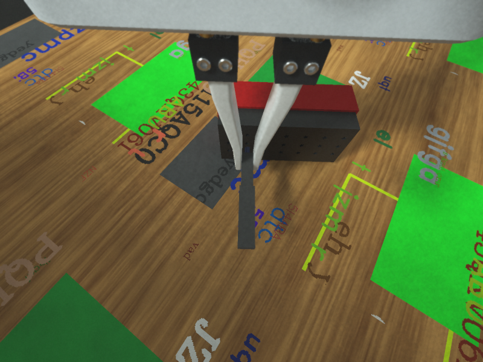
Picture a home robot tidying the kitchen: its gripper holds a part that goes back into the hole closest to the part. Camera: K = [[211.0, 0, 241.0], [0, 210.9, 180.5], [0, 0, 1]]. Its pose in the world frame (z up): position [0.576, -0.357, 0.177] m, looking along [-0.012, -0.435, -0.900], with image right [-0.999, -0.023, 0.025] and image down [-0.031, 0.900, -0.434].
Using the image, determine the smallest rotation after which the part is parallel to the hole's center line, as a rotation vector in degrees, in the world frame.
[0, 0, 0]
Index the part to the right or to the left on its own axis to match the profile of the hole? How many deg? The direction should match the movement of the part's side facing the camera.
Can't tell exactly from this view: somewhere between 65° left and 11° right. A closer look or another angle would help.
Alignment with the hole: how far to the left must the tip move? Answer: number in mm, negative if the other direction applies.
0.0
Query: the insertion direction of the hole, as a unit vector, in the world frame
[0.00, -1.00, 0.00]
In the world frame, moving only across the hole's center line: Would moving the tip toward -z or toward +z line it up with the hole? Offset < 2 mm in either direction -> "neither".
neither
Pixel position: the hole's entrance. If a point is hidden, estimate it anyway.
[247, 135]
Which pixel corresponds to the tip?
[247, 147]
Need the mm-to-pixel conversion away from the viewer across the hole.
0.8
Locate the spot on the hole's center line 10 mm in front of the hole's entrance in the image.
[247, 145]
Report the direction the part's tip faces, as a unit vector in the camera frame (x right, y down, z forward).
[0.02, -0.90, 0.43]
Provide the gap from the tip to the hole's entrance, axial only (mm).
11.8 mm
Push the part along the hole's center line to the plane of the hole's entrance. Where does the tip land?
[247, 135]
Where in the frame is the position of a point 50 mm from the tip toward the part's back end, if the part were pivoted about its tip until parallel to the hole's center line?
[246, 210]
